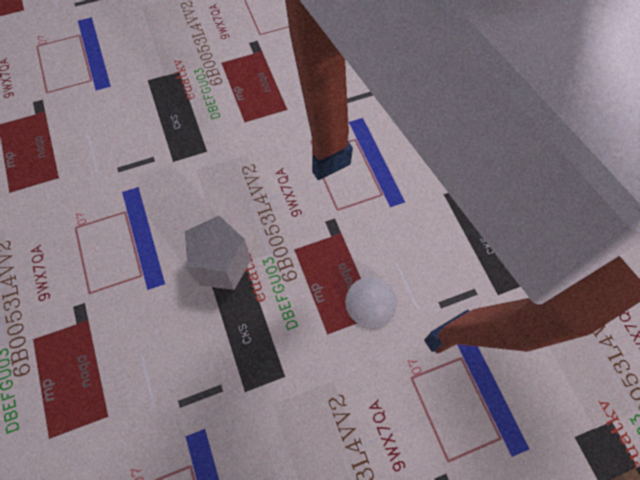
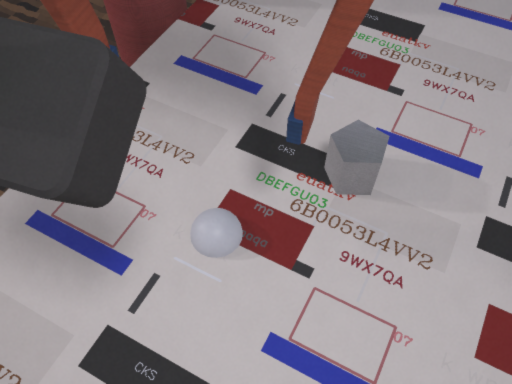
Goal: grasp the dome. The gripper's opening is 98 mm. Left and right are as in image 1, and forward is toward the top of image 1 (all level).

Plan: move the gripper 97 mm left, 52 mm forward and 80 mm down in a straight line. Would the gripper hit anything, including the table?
No
